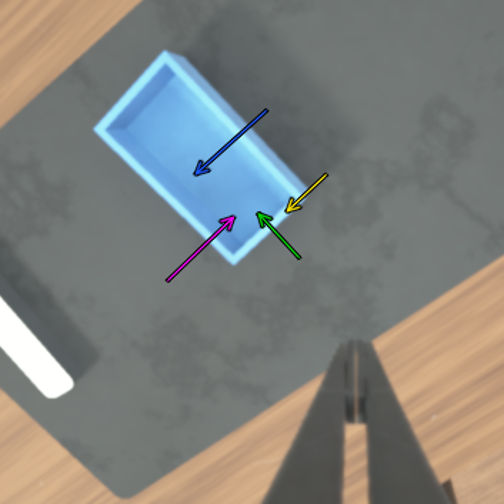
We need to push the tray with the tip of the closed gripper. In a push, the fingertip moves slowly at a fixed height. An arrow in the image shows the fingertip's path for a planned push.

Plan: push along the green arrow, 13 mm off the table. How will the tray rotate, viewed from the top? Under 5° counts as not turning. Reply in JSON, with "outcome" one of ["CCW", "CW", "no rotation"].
{"outcome": "no rotation"}
